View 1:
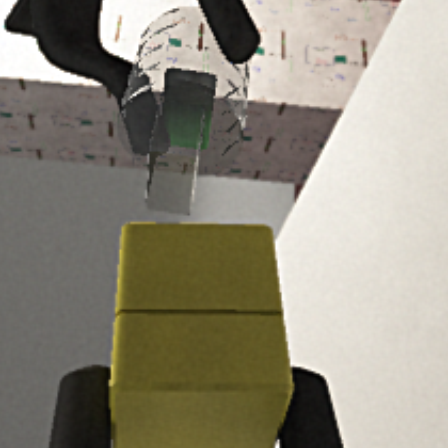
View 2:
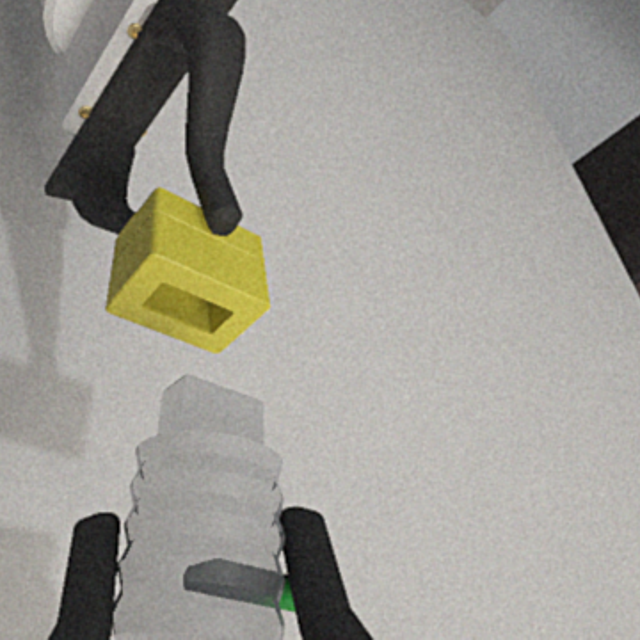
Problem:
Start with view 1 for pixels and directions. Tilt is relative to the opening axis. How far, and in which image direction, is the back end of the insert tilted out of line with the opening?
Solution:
8° to the right
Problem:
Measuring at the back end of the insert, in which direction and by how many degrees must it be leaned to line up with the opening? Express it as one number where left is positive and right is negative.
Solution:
+8°
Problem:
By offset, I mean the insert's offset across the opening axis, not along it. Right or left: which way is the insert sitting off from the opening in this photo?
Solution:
left
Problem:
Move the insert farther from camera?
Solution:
No
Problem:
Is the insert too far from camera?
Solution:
Yes
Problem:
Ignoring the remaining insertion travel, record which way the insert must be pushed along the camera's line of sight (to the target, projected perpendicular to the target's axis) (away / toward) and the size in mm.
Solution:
Toward, 3.8 mm
